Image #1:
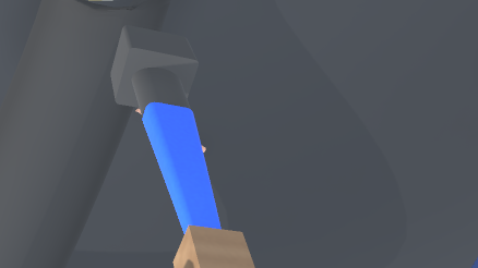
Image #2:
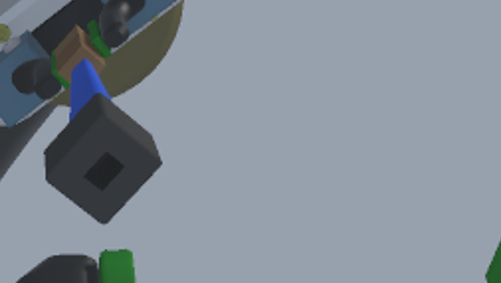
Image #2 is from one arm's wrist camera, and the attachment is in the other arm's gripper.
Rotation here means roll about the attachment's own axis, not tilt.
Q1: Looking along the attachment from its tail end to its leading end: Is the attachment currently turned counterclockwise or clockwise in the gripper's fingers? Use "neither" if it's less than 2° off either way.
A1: clockwise
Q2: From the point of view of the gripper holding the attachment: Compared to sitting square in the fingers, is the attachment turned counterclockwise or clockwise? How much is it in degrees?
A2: clockwise, 11°
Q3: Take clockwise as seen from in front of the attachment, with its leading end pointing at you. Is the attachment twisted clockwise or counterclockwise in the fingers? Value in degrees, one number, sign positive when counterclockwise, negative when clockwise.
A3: 11
